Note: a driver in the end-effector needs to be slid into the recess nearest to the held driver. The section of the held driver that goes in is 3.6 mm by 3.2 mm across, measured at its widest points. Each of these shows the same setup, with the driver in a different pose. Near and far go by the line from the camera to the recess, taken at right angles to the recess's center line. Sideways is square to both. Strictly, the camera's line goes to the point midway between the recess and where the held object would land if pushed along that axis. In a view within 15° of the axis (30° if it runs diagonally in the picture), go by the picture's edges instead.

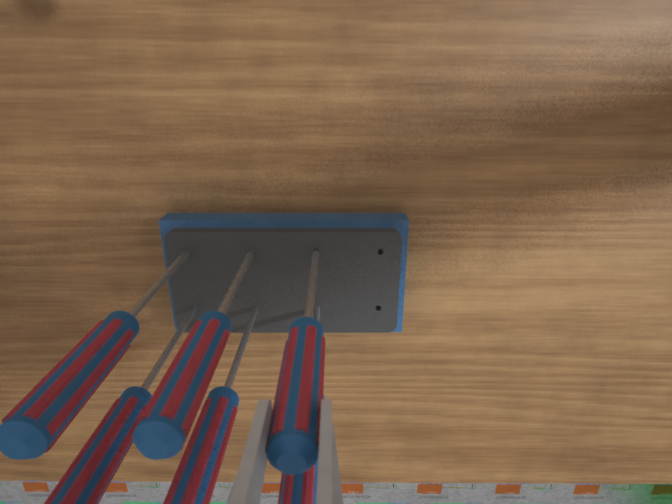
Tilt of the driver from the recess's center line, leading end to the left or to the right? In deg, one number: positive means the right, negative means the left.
0

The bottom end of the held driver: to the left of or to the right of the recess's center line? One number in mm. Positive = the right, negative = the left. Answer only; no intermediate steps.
0.0
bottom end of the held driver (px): (316, 252)

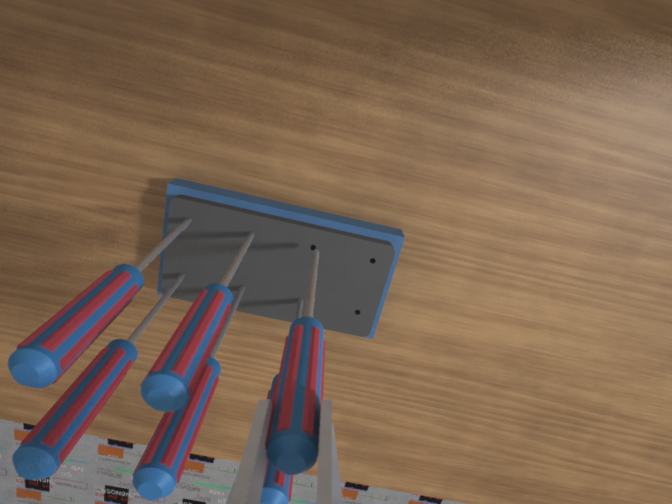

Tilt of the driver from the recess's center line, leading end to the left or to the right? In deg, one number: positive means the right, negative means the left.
0

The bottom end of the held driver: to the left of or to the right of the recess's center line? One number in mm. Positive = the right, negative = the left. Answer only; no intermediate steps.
+2.2
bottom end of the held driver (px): (316, 251)

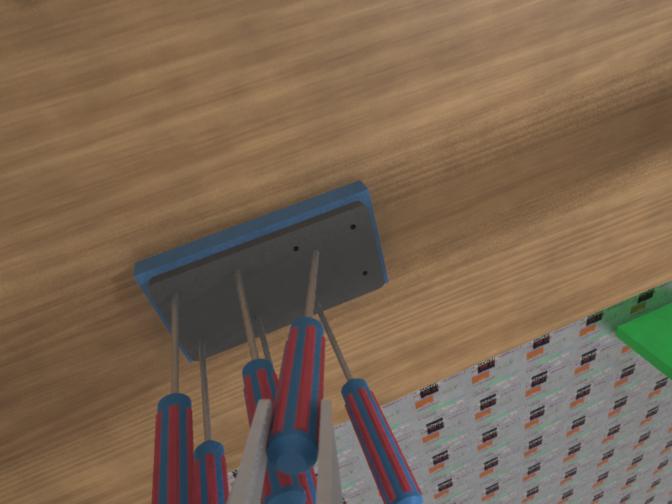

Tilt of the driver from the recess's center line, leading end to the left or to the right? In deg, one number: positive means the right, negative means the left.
+13

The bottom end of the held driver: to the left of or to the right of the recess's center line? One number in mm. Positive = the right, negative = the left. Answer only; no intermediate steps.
+9.8
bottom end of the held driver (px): (316, 252)
